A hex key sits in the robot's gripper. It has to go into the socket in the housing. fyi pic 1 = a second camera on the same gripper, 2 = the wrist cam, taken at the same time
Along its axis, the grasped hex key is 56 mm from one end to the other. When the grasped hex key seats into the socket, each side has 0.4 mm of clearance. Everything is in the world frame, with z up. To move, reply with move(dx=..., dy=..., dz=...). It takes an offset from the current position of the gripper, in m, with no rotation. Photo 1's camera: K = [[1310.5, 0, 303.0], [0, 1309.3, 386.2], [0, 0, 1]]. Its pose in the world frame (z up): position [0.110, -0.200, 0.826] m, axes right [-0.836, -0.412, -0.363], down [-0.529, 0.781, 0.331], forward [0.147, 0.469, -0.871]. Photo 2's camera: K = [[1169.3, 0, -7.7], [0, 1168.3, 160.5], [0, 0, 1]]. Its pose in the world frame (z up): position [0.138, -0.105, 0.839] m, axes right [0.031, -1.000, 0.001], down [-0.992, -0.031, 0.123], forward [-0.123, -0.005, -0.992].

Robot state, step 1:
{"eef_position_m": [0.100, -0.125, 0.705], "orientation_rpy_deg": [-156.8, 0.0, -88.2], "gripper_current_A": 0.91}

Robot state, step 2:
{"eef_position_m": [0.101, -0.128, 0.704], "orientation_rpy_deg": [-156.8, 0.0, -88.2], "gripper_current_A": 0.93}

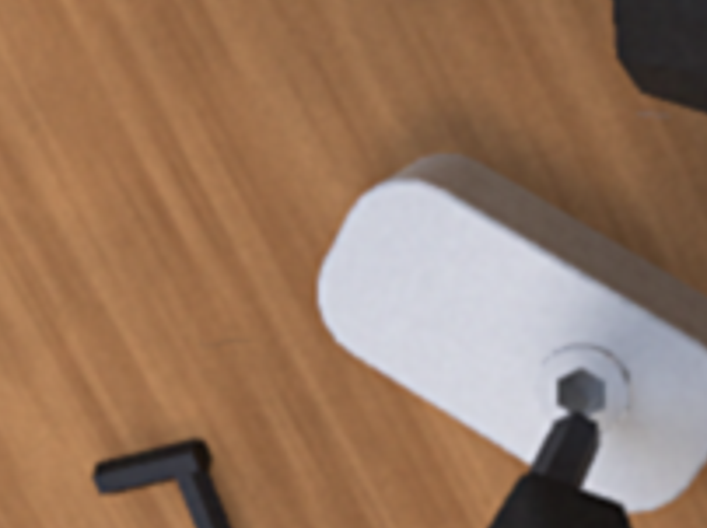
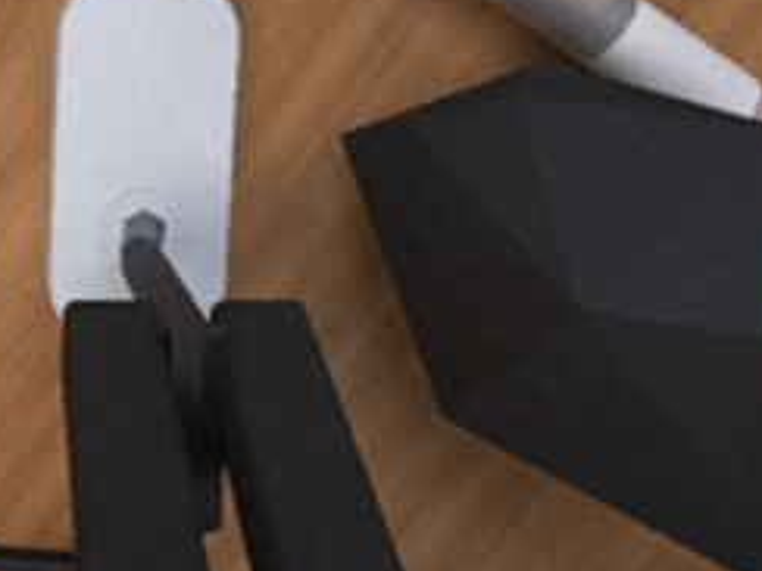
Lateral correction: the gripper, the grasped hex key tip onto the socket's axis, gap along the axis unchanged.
move(dx=0.002, dy=-0.002, dz=0.000)
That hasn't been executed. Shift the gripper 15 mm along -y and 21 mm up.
move(dx=0.000, dy=-0.015, dz=0.021)
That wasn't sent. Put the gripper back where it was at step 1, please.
move(dx=-0.001, dy=0.003, dz=0.001)
